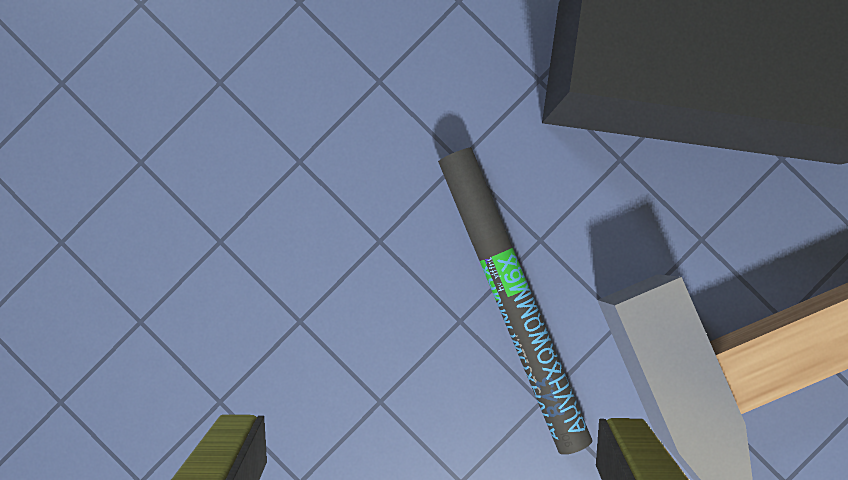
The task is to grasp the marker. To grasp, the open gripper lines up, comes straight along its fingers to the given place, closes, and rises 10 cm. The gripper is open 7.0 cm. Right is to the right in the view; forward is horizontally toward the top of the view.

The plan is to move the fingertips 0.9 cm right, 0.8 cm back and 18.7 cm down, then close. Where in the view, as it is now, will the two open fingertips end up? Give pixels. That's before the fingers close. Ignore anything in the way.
(379, 347) and (523, 348)

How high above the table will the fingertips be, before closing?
-2.0 cm

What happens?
A finger hits the marker on the way in.
